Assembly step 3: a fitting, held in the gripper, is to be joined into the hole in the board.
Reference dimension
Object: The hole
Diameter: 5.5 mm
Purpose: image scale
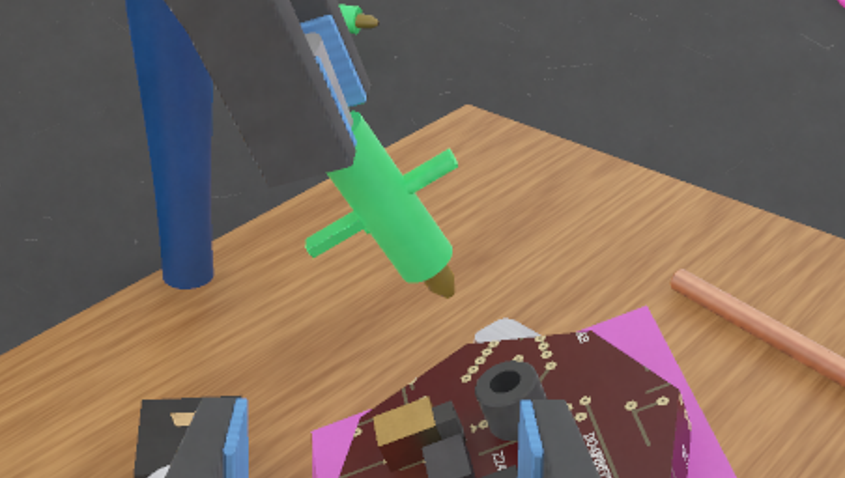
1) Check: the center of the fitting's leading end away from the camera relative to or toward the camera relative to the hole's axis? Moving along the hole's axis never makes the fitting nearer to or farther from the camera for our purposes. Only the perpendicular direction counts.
Away
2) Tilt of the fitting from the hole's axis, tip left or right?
Right
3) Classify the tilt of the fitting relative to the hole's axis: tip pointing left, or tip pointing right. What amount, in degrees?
Right, 11°
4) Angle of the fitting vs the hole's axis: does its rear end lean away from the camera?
Yes
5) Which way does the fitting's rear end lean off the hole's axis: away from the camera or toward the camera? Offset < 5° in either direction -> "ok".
ok
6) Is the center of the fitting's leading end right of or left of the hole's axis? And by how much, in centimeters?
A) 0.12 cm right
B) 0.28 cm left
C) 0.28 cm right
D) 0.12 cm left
B
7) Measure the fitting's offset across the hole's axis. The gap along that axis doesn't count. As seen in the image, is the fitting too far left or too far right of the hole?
Too far left
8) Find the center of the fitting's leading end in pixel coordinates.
(450, 294)
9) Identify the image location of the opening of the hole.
(505, 381)
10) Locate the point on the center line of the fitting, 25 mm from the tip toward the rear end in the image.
(370, 182)
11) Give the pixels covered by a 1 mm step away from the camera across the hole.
3.8
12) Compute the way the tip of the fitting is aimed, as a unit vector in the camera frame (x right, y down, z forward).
[0.51, 0.74, 0.43]
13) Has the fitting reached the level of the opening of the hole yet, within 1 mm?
No
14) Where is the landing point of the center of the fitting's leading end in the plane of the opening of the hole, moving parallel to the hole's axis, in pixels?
(488, 385)
